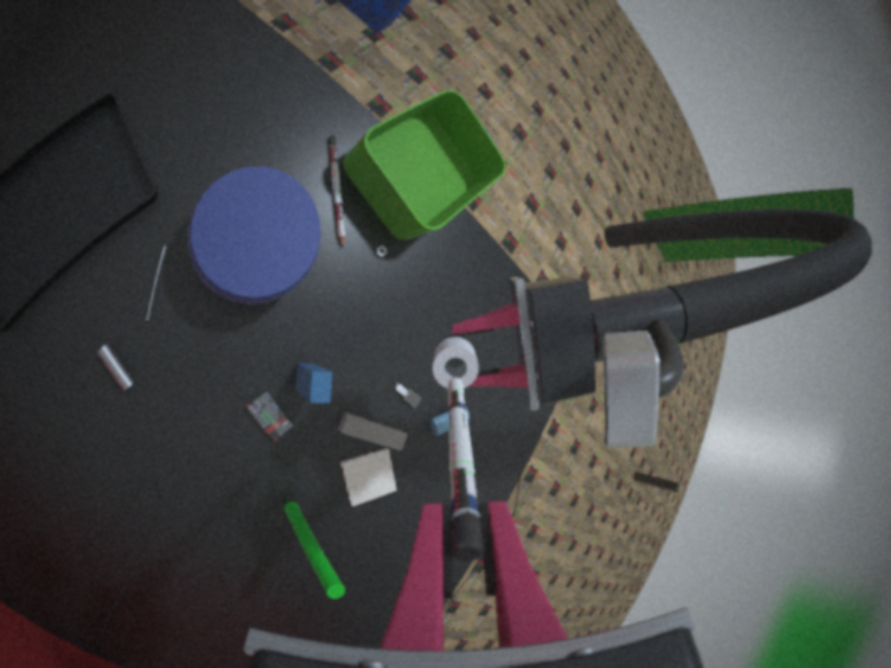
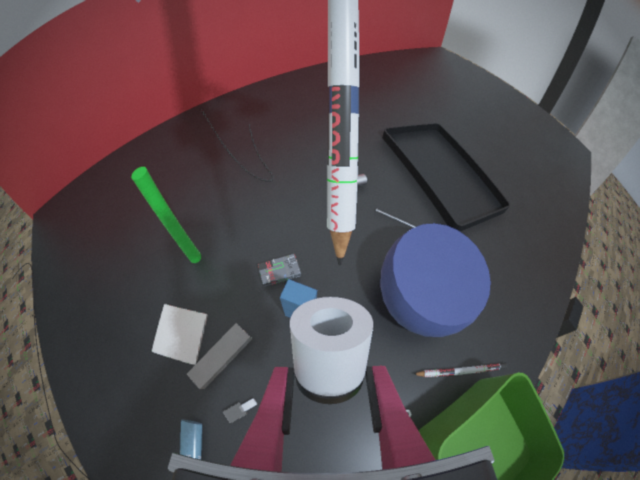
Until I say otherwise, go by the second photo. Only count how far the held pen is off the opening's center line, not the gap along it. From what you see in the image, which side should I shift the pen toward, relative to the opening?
The left
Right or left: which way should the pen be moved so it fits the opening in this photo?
left
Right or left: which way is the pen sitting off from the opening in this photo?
right
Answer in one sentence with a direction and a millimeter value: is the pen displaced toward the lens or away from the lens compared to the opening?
It is displaced 1.1 mm away from the lens.
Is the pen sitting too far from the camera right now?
Yes
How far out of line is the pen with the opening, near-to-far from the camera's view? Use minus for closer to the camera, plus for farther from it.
+1.1 mm
